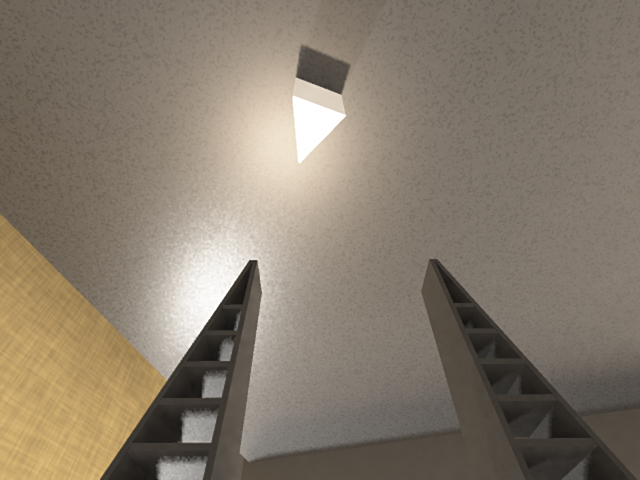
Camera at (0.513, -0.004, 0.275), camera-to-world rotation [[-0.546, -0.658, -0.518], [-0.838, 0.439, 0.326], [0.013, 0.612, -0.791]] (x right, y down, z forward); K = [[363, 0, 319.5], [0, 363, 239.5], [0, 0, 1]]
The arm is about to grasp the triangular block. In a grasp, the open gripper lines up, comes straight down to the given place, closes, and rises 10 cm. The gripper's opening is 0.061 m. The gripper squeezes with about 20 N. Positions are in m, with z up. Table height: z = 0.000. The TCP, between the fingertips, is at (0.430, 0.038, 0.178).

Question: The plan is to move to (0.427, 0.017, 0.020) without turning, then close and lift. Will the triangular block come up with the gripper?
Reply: No

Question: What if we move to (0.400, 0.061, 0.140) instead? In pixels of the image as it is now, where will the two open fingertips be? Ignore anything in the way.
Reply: (269, 279) and (388, 279)
